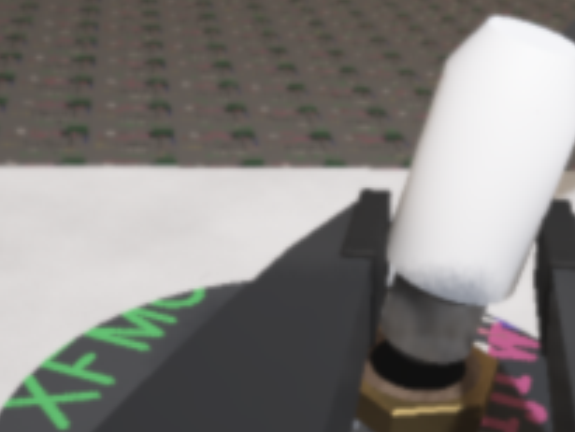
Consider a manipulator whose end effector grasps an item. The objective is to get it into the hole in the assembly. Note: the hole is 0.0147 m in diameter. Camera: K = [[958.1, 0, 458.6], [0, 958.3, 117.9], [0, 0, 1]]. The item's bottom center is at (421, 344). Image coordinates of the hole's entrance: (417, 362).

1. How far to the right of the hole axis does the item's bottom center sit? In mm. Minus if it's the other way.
0.1
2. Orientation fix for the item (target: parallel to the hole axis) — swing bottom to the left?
No
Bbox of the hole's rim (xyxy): [369, 335, 466, 392]
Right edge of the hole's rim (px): (466, 369)
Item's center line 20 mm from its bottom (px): (463, 229)
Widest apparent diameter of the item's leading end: 67 px
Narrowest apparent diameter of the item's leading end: 36 px
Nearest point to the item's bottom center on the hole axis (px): (420, 347)
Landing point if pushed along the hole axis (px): (418, 359)
